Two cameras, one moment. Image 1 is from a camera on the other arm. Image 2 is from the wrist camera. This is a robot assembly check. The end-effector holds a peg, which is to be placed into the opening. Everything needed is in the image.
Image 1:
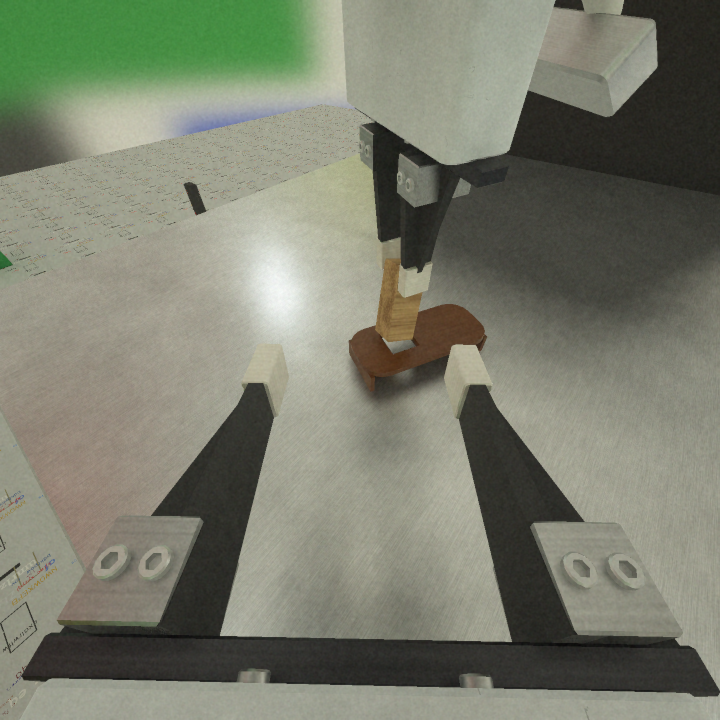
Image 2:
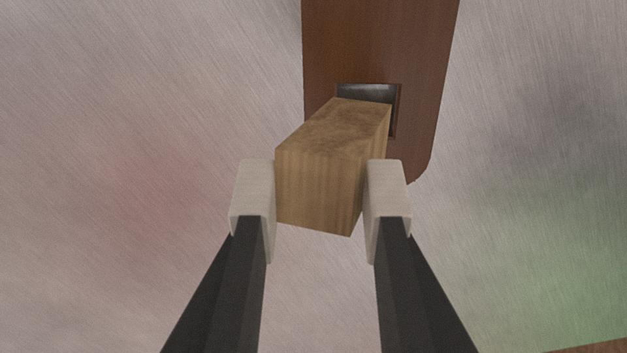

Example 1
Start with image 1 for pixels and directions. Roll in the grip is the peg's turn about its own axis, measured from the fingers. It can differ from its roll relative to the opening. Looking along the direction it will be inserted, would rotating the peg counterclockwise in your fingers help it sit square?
Yes
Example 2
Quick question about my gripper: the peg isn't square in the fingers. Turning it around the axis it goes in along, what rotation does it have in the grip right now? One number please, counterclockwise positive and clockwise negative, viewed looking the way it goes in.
-2.9°
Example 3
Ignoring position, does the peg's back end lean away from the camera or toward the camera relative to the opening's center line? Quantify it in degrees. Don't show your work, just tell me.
Away, 18.8°
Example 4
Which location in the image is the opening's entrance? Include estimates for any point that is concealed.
(398, 339)
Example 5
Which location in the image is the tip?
(393, 334)
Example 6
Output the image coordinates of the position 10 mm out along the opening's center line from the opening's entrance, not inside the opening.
(400, 330)
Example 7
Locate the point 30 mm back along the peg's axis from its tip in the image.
(400, 296)
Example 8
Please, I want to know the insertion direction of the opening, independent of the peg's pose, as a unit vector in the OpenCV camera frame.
[0.00, 0.67, 0.75]
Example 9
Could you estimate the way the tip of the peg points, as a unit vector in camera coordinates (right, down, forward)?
[-0.11, 0.86, 0.50]
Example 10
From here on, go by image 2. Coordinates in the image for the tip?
(359, 129)
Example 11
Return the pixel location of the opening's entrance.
(365, 112)
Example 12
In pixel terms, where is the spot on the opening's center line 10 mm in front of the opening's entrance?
(366, 127)
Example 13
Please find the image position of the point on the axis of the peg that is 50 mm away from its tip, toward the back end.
(317, 186)
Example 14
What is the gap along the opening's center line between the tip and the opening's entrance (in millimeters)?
5.0 mm
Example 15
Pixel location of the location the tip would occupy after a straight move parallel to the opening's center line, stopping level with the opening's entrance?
(359, 122)
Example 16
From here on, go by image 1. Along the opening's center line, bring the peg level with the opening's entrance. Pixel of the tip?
(392, 339)
